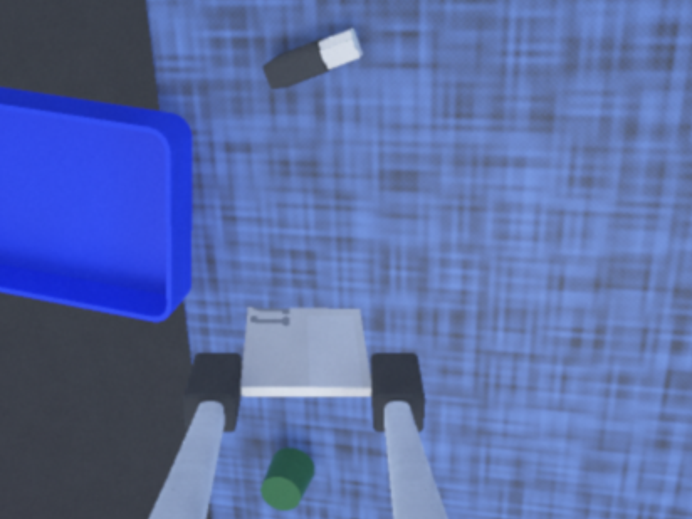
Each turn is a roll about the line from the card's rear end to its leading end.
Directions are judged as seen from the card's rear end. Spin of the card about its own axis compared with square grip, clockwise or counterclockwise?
clockwise
